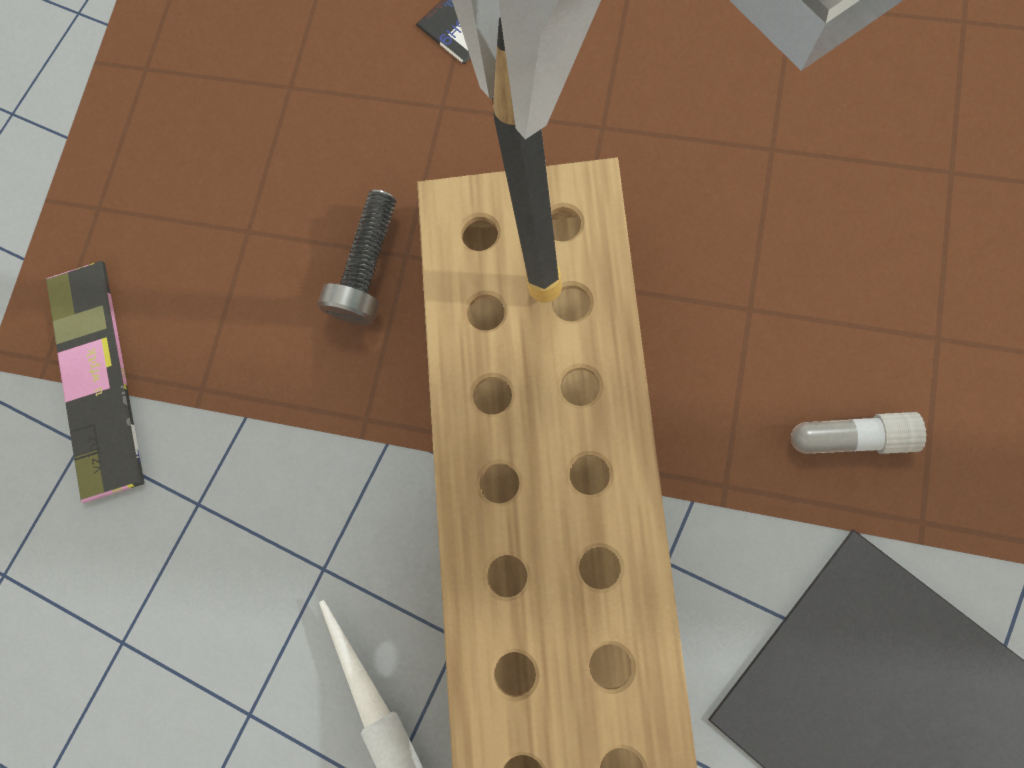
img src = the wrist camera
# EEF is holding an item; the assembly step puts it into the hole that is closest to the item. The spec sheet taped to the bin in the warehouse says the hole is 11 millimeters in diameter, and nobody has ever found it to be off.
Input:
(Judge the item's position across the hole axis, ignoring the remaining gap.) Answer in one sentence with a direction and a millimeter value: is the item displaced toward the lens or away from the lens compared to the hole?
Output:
It is displaced 3.8 mm away from the lens.
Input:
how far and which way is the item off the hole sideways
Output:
7.0 mm left
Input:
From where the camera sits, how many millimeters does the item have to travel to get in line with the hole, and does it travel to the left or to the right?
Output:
7.0 mm, to the right
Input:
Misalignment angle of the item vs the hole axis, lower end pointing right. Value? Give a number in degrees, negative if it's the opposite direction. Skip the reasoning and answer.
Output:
1
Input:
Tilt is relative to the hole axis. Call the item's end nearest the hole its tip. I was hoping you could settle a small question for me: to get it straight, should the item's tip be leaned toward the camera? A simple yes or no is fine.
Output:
No
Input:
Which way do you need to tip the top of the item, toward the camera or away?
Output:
toward
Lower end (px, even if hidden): (545, 288)
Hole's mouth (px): (571, 302)
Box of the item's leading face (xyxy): [532, 276, 558, 300]
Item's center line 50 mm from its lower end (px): (531, 202)
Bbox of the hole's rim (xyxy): [552, 284, 590, 320]
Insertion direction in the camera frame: [0.09, 0.23, 0.97]
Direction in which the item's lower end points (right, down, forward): [0.10, 0.27, 0.96]
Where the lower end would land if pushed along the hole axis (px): (545, 292)
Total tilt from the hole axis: 2°
